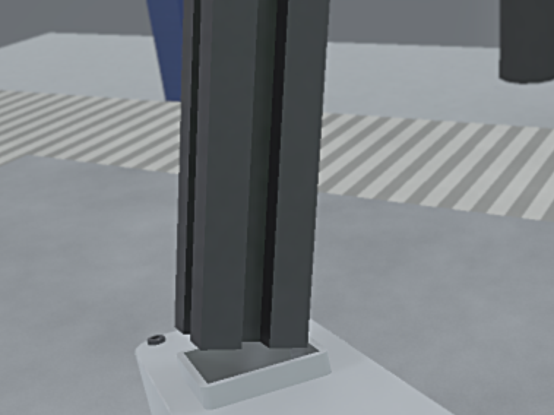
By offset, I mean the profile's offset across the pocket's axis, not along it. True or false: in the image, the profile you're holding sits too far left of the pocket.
True
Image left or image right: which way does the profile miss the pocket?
Image left
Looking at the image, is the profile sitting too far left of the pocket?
Yes
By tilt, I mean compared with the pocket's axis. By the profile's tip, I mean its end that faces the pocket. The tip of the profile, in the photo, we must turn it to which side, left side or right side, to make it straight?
right
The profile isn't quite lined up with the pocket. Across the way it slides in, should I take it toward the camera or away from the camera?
away
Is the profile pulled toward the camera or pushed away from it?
pulled
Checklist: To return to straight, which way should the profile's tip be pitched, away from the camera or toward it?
The tip should be pitched 5° away from the camera.
